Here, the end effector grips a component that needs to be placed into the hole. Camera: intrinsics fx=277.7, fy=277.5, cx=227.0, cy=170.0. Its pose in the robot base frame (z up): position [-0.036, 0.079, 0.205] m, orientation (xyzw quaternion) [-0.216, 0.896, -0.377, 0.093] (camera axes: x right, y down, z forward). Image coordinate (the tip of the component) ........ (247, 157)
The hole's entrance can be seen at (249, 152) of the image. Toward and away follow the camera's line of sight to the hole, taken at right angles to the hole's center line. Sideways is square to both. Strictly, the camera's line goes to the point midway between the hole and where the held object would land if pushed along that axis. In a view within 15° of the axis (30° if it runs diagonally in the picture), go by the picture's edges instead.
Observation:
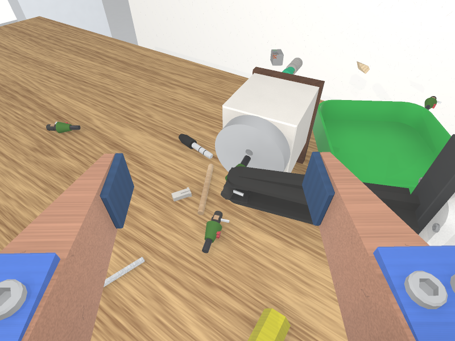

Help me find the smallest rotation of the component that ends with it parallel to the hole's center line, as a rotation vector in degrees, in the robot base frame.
[9, 0, 0]
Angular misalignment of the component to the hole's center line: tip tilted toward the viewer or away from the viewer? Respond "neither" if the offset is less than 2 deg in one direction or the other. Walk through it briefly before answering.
If it were straight, the component would be seen about 46° from end-on
It's seen about 54° from end-on
Its tail end leans 54 - 46 = 8° away from the viewer, so its tip points toward the viewer
Final answer: toward
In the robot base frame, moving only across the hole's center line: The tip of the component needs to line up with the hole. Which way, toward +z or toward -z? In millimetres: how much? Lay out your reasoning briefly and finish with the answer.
Move to the right ≈ -1.3 mm, along [-0.92, 0.00, -0.39]
Move away from the viewer ≈ -1.9 mm, along [0.39, 0.00, -0.92]
z: -1.3 × -0.39 + -1.9 × -0.92 = 2.3 mm
Final answer: +z, 2.3 mm
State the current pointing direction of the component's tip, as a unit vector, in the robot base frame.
[0.00, -0.99, 0.16]
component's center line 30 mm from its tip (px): (230, 187)
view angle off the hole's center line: 45 deg
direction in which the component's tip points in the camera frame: [0.45, -0.73, 0.52]
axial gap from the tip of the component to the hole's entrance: 3.3 mm
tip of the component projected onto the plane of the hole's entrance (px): (249, 155)
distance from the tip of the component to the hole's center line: 2.3 mm
